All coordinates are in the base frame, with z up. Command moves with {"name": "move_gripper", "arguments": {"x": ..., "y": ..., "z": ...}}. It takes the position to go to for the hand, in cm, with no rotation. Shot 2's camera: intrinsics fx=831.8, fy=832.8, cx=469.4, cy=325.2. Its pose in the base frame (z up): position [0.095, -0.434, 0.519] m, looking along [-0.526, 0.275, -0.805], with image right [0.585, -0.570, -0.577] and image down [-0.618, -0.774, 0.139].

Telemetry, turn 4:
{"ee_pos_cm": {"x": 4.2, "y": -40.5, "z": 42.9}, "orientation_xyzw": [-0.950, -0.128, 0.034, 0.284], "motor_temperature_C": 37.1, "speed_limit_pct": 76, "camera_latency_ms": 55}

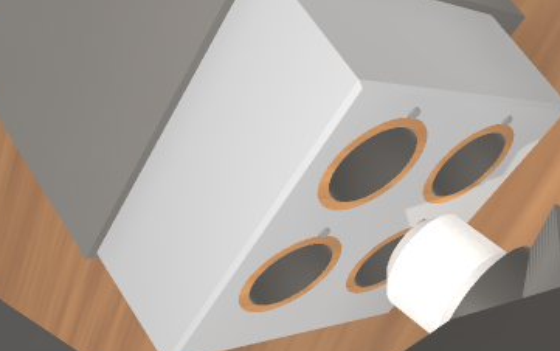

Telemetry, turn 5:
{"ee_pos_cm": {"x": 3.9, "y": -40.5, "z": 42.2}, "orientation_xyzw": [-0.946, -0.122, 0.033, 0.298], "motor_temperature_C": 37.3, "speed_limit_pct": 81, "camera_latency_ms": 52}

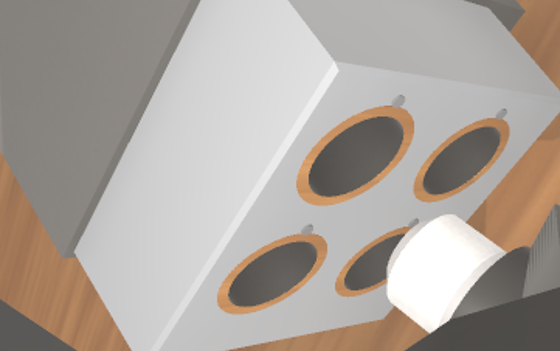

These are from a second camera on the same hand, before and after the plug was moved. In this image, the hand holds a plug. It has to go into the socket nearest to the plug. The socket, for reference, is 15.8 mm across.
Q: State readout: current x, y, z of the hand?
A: {"x": 3.9, "y": -40.5, "z": 42.2}
